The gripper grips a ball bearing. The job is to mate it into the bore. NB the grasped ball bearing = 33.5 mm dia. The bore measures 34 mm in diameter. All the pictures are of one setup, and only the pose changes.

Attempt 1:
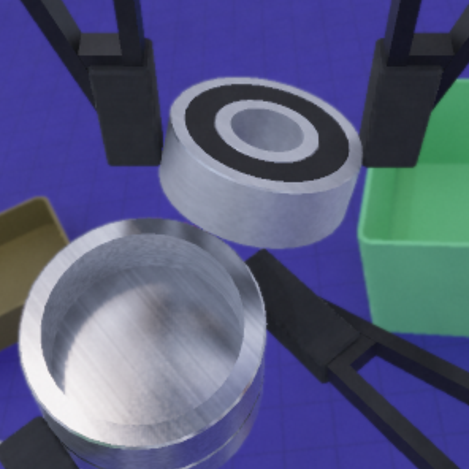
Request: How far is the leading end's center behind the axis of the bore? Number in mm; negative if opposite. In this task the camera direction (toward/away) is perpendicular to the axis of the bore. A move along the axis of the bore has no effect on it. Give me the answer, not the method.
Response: +21
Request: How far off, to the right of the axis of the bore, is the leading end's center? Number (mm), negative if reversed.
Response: +21
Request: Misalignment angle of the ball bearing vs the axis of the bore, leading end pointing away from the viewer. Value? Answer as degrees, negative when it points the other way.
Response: -18
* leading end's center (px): (253, 183)
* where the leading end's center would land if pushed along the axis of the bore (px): (252, 204)
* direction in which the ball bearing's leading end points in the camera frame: [-0.18, 0.83, 0.53]

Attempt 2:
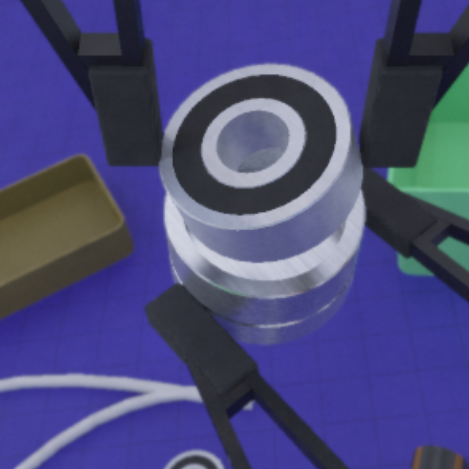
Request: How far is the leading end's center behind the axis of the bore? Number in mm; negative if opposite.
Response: -9
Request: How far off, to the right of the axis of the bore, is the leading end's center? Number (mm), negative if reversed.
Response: +1
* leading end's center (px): (268, 177)
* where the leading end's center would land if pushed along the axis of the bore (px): (265, 244)
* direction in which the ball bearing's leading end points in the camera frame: [0.28, 0.59, 0.75]

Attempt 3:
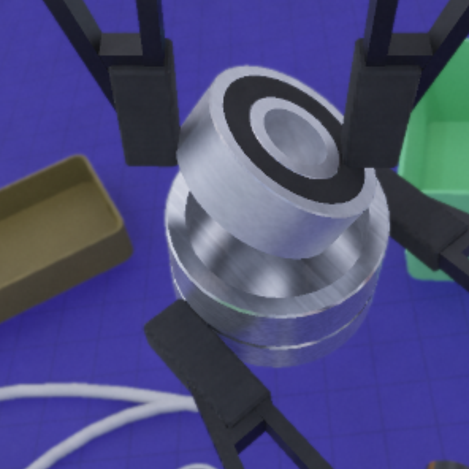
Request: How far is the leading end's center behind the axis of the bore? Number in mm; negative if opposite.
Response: +1
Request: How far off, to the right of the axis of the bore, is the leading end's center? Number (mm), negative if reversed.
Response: -3
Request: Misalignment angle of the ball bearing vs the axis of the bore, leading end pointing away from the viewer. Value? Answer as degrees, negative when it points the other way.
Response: -15
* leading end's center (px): (259, 179)
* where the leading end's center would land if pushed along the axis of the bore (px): (258, 208)
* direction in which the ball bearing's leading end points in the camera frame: [-0.49, 0.67, 0.56]

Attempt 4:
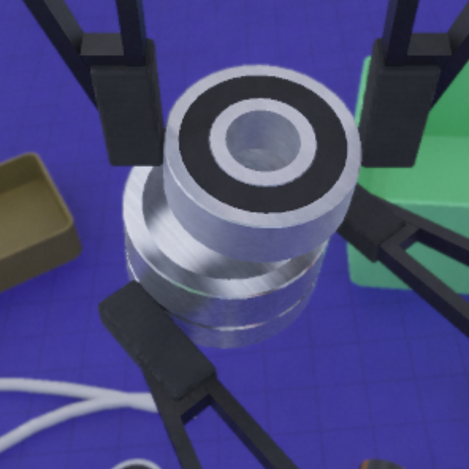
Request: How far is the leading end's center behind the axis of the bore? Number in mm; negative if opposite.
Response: -5
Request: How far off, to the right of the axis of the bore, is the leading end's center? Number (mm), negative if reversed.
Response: +5
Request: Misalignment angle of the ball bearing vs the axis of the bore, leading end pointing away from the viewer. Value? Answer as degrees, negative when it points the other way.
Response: 0
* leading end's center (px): (257, 178)
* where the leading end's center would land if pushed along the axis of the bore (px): (250, 224)
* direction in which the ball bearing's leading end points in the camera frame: [-0.04, 0.62, 0.79]
